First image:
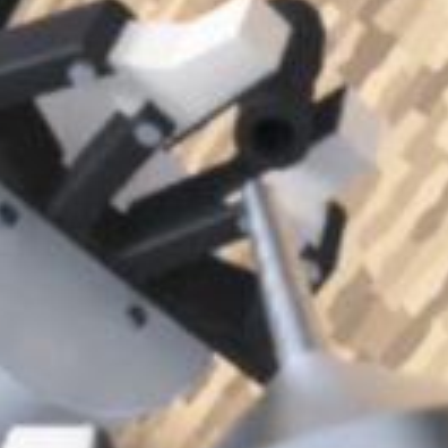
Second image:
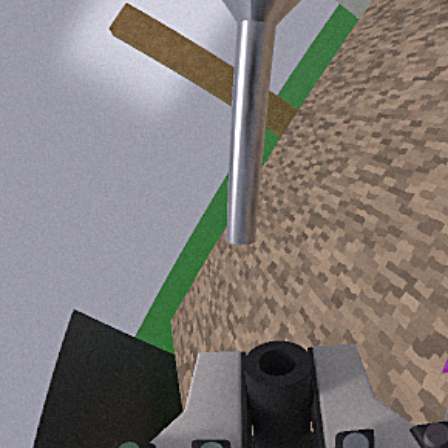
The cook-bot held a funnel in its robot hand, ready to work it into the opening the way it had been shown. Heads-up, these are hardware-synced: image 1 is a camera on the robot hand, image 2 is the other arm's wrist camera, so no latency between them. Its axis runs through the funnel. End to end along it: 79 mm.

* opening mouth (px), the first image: (272, 137)
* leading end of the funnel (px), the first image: (258, 195)
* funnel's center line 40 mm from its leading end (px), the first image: (318, 401)
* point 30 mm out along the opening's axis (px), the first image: (261, 255)
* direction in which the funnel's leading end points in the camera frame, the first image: [-0.27, -0.59, 0.76]
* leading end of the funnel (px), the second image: (240, 240)
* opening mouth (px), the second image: (277, 362)
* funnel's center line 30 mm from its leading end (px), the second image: (253, 58)
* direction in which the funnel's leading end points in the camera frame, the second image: [-0.09, 0.94, 0.34]
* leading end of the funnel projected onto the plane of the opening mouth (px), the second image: (251, 351)
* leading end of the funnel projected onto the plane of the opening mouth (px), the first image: (268, 104)
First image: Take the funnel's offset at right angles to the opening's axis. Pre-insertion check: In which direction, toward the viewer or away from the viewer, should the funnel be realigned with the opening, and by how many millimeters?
Away from the viewer, 6.0 mm
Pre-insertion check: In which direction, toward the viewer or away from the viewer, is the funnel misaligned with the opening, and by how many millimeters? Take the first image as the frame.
Toward the viewer, 6.0 mm
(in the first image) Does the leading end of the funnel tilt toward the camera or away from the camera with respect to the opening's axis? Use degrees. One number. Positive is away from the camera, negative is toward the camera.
3
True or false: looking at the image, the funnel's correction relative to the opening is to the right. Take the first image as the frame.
True
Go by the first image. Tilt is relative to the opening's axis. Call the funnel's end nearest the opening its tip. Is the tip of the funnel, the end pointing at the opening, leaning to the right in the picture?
No
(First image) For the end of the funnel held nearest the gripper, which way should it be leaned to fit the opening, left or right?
left
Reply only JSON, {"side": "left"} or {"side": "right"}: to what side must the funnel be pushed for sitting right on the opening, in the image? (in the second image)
{"side": "right"}
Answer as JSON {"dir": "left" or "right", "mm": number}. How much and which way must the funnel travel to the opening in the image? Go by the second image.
{"dir": "right", "mm": 4.8}
